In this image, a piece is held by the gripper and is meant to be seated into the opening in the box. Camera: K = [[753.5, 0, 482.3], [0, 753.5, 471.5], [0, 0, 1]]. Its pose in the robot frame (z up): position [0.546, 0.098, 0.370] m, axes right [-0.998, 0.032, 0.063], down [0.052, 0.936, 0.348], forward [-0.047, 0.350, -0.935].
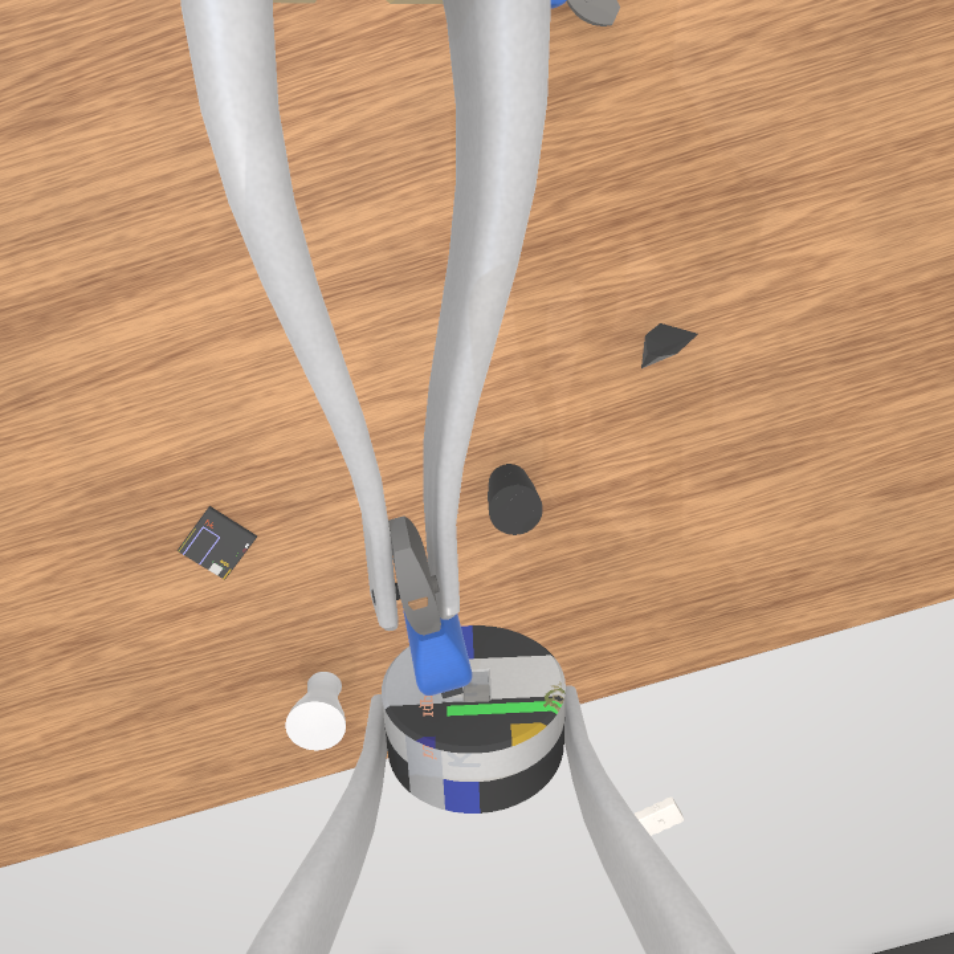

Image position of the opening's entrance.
(476, 685)

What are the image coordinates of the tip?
(450, 679)

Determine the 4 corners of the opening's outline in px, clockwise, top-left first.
(463, 671), (488, 669), (490, 699), (464, 701)

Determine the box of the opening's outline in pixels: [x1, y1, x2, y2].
[463, 669, 490, 701]

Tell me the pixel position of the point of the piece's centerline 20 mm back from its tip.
(428, 617)

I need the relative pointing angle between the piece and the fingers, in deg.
19.1

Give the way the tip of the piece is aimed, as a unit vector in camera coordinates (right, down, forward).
[0.15, 0.72, 0.68]

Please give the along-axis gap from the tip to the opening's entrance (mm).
5.6

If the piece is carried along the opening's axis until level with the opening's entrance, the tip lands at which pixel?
(451, 702)

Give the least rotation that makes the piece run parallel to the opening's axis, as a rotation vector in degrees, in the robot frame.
[17, -1, -9]

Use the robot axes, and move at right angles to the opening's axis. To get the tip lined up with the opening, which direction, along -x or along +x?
-x

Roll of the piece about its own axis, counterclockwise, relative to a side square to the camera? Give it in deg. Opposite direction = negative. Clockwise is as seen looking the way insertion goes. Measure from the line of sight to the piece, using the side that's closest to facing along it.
-5.9

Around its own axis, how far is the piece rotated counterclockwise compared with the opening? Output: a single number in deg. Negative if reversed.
+8.9

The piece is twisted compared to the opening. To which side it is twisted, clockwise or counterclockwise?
Counterclockwise

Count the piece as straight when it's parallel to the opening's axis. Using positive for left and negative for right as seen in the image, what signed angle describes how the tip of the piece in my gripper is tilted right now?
-8.4°

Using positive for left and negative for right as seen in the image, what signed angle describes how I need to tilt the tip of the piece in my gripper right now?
8.4°

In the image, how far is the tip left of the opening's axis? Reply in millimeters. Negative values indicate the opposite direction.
+5.0

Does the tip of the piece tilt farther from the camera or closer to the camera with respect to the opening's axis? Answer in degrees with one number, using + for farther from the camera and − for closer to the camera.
+17.3

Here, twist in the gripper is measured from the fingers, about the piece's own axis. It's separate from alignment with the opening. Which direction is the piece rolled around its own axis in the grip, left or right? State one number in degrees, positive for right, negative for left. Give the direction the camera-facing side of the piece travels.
-4.1

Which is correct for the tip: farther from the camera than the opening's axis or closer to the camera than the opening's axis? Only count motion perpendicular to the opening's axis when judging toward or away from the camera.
Closer

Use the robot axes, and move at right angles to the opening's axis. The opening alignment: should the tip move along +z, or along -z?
-z
